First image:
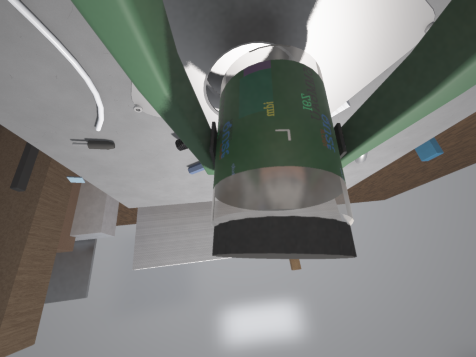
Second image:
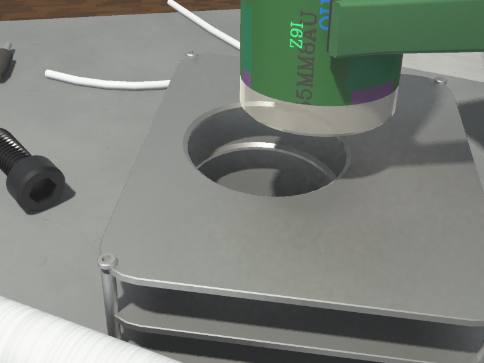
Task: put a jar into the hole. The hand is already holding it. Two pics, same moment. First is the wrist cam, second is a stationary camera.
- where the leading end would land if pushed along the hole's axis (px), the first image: (264, 70)
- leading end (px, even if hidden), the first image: (269, 92)
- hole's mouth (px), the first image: (251, 91)
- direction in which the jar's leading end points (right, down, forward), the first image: [0.02, -0.92, 0.40]

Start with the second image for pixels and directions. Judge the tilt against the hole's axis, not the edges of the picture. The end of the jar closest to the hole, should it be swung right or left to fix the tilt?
It should be swung left.

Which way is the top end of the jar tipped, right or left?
It's tipped left.

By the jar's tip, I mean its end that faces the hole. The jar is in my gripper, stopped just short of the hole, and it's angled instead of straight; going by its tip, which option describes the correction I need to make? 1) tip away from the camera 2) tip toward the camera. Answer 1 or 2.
1

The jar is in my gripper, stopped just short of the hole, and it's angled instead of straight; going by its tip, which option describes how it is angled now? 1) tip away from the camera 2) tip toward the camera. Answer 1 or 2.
2
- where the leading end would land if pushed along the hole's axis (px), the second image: (310, 147)
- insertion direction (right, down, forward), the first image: [-0.12, -0.91, 0.40]

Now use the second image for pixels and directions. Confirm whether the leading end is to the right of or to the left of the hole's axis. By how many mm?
19.2 mm right

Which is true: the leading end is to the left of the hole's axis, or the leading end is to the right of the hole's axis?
right
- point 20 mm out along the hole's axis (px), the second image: (271, 105)
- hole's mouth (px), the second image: (267, 144)
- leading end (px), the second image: (316, 105)
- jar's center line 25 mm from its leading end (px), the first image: (271, 122)
